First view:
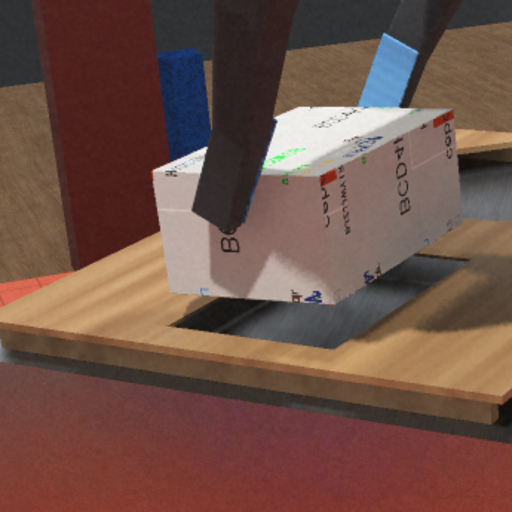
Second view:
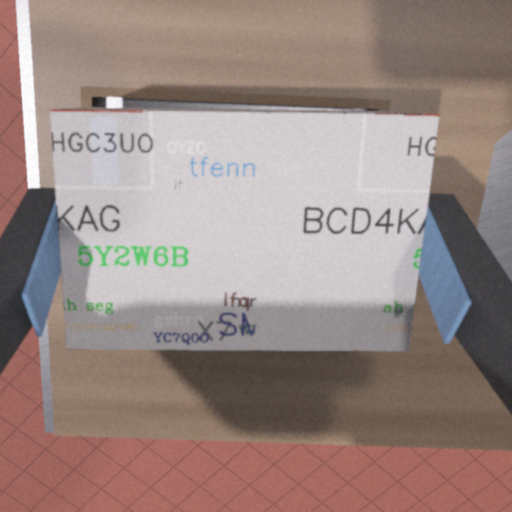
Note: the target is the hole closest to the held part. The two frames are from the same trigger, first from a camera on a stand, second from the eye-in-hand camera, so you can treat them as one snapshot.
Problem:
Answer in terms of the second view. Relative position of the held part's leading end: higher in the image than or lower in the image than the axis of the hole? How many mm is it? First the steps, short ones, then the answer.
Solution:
Leading end at [232, 207], hole at [230, 199]
Gap along the axis ≈ 6.9 mm
Pushed straight in, it lands at [231, 200]
Its miss has a component of 0.3 px down in the image
Scale that way ≈ 4.48 px/mm
Offset = 0.3 / 4.48 = 0.1 mm
Answer: Lower, 0.1 mm
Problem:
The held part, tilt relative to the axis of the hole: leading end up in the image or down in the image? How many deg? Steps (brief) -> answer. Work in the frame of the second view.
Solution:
Leading end at [232, 207]
20 mm back along its center line: [239, 230]
If it were straight, that would be at [238, 234]
The difference has a component of 4.6 px up in the image
At about 5.63 px/mm, that's 4.6 / 5.63 = 0.8 mm
Its back end leans asin(0.8 / 20) = 2° that way, so its leading end points down in the image
Answer: Down, 2°
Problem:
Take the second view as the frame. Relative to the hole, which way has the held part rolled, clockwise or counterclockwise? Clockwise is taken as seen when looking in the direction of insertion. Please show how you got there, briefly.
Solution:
Across its leading end, its midline runs from [90, 206] to [373, 208]
Matched to the hole, that would run from [90, 201] to [372, 212]
So it's rolled about 2° counterclockwise
Answer: Counterclockwise
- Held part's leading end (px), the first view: [323, 257]
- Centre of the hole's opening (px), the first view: [325, 287]
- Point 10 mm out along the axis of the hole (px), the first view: [321, 243]
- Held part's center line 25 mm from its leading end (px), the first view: [309, 142]
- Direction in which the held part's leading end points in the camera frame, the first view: [0.09, 0.92, 0.37]
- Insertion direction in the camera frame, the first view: [0.05, 0.91, 0.40]
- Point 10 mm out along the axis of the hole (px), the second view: [232, 210]
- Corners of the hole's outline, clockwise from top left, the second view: [90, 96], [380, 109], [354, 291], [95, 281]
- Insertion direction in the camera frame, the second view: [0.00, -0.32, 0.95]
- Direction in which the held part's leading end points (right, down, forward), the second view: [-0.01, -0.28, 0.96]
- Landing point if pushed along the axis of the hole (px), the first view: [325, 287]
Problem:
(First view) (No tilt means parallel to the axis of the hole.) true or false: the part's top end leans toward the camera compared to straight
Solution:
false
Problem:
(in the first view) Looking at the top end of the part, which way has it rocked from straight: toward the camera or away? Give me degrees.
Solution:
Away from the camera, 2°
